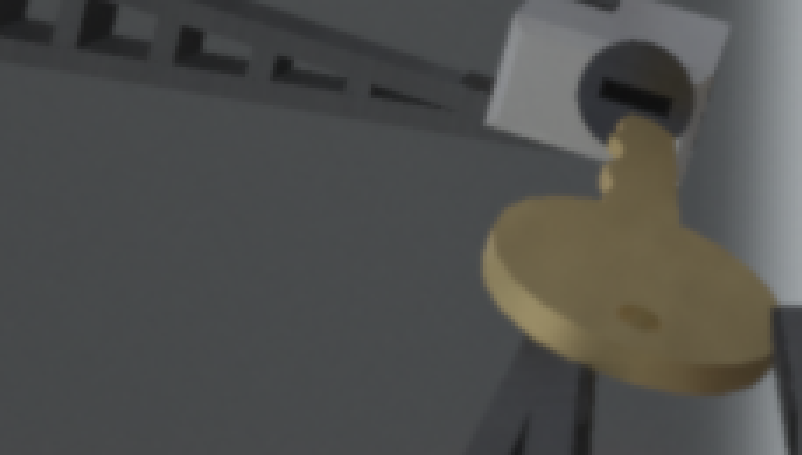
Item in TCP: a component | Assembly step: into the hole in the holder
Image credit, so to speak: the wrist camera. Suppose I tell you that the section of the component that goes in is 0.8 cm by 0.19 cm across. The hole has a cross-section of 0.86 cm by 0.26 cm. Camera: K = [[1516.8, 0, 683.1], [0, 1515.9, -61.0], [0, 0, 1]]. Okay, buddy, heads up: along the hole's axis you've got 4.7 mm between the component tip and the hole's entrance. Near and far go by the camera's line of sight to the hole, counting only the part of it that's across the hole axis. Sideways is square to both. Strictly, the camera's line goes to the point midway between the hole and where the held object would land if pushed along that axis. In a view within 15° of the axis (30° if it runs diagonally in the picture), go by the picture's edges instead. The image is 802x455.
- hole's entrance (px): (635, 97)
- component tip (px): (639, 124)
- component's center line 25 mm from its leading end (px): (637, 214)
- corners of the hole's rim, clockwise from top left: (603, 76), (674, 98), (668, 118), (597, 96)
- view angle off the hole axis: 16 deg
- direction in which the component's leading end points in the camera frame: [-0.02, -0.23, 0.97]
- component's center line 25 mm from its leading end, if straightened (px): (606, 193)
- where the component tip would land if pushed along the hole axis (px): (644, 114)
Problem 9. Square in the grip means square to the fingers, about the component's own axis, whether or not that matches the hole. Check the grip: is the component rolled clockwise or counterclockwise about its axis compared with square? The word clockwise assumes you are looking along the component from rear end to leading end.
clockwise
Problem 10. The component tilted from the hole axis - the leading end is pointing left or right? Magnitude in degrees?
8 deg left
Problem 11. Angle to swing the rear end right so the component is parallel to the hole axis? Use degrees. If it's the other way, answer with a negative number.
-8
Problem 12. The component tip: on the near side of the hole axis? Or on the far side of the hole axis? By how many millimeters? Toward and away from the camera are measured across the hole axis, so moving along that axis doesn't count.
1.3 mm to the far side
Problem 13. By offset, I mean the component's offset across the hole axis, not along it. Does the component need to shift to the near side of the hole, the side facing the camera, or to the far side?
near
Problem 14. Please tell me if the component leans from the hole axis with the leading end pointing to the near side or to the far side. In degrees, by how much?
1 deg to the near side
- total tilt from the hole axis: 8 deg
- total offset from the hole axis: 2.2 mm
